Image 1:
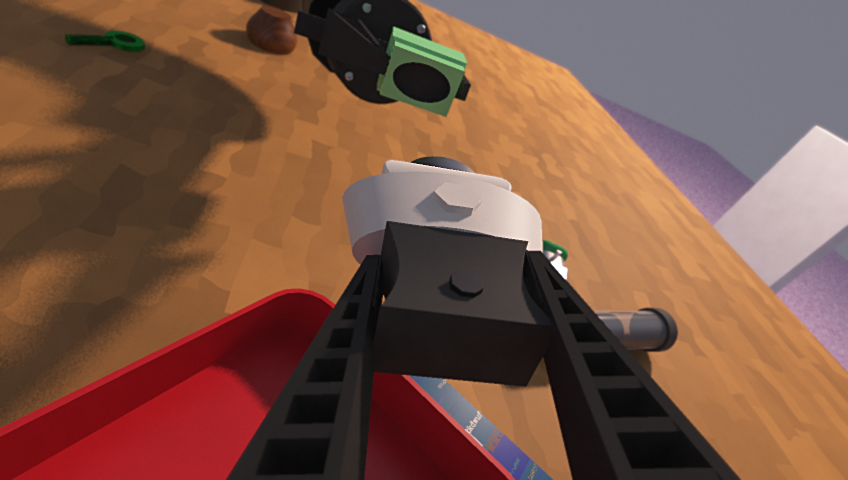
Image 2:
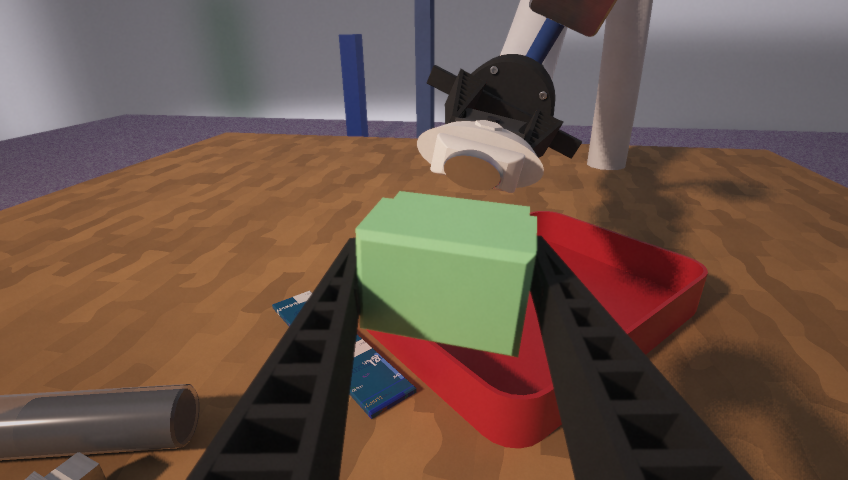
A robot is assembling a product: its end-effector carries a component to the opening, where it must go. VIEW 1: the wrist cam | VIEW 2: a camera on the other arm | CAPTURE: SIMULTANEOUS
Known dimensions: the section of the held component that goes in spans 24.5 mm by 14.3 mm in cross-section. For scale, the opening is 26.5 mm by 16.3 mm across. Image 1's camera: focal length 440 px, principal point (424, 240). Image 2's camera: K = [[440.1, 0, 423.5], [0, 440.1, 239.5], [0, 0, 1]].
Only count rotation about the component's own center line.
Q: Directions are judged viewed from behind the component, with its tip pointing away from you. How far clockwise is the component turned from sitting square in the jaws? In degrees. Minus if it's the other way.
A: 13
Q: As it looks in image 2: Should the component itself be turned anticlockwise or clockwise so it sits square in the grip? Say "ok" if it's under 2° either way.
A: Clockwise
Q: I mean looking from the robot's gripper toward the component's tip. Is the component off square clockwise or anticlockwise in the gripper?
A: Clockwise
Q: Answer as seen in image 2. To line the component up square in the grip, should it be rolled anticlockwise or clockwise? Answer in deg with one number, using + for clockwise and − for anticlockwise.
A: 13
